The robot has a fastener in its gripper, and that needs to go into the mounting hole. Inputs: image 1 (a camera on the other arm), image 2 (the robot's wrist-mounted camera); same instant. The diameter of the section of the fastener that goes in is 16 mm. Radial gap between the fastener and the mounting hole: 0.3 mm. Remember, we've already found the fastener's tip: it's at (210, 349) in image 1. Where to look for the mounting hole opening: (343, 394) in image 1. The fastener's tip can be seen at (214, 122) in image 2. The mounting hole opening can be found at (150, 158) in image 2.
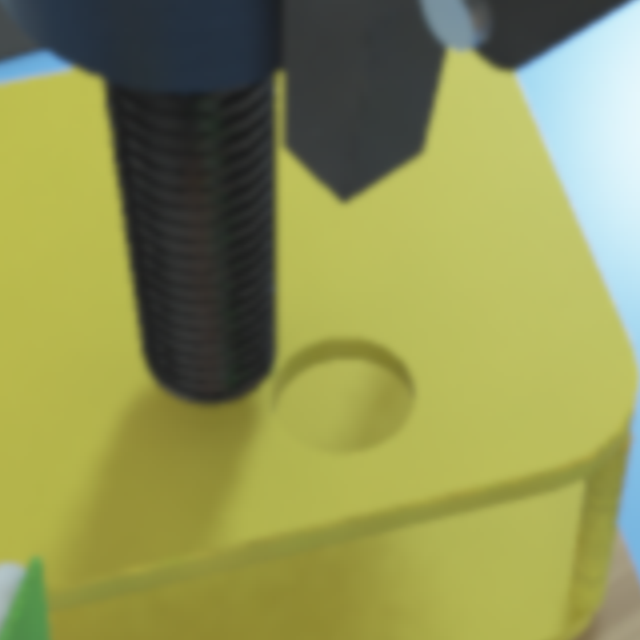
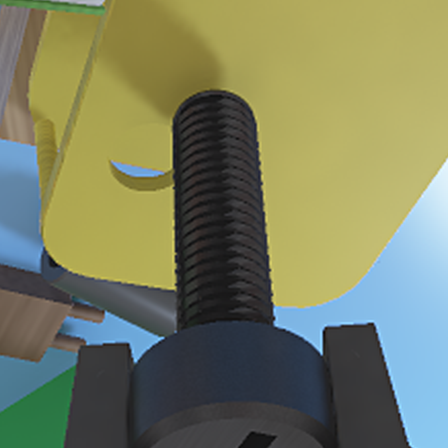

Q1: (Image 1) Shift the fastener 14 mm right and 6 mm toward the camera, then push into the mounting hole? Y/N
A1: No. Tilt the fastener's rear end 4° left and 6° away from the camera, pivoting on its leading end. Then make that move, and guide it straight in.
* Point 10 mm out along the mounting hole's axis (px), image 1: (338, 340)
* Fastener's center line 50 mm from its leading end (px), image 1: (187, 38)
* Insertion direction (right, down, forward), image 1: [-0.01, 0.52, 0.85]
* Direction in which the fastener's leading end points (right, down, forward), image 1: [-0.10, 0.44, 0.89]
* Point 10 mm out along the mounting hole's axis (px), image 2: (156, 193)
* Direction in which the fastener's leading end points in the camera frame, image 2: [-0.04, -0.84, 0.54]
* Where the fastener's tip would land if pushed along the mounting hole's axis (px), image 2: (210, 110)
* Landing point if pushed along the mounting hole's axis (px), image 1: (213, 369)

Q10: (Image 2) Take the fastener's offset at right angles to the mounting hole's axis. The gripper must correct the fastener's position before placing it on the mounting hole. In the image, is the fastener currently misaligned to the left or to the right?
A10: To the right

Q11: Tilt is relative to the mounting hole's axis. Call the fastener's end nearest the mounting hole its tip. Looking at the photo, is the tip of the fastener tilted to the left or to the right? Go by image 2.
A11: To the right.

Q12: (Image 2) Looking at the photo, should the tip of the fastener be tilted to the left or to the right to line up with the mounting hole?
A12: To the left.
